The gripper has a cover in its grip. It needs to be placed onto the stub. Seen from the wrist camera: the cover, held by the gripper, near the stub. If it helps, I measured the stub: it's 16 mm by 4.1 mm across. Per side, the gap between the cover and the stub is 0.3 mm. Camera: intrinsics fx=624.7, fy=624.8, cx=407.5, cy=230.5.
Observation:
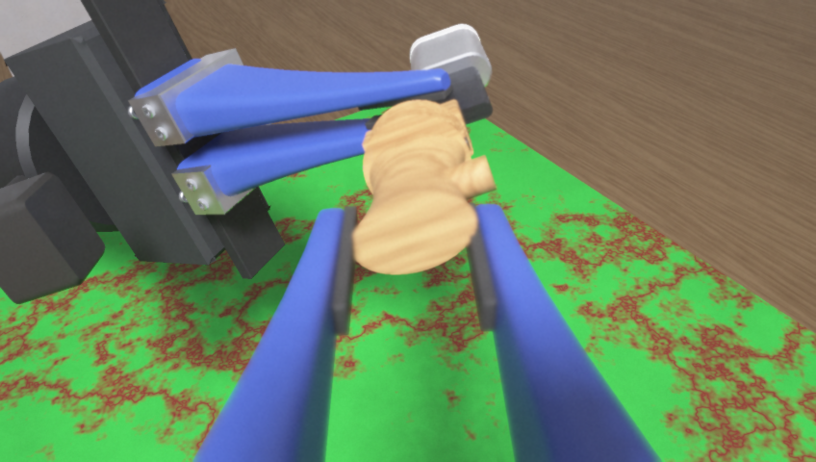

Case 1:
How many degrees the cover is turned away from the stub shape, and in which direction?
2° counterclockwise
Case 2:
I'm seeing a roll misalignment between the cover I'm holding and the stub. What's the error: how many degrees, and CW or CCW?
2° CCW
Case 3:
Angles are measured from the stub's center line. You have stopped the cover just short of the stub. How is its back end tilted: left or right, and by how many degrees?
Left, 2°
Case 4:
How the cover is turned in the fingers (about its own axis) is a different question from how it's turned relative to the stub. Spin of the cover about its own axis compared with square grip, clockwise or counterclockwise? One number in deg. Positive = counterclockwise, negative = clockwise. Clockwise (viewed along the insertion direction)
20
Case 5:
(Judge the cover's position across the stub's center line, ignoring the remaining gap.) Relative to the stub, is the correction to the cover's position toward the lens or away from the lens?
Toward the lens
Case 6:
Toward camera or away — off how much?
2.7 mm away from the camera.
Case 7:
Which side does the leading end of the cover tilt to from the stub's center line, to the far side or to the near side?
far side
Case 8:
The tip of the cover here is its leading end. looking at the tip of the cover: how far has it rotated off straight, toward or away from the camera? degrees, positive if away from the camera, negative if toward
+6°
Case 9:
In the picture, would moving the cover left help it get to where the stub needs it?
No
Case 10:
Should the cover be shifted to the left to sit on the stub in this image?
No
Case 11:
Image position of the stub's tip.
(461, 118)
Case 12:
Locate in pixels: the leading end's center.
(418, 138)
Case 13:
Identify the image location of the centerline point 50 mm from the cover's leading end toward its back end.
(413, 218)
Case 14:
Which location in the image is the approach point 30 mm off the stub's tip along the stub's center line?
(474, 169)
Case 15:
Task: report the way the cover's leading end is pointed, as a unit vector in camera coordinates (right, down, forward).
[0.03, -0.42, 0.91]
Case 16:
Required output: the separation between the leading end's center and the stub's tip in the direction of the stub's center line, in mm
1.7 mm
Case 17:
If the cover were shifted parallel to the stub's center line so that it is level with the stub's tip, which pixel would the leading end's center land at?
(418, 135)
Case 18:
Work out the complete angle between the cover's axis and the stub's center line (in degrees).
6°
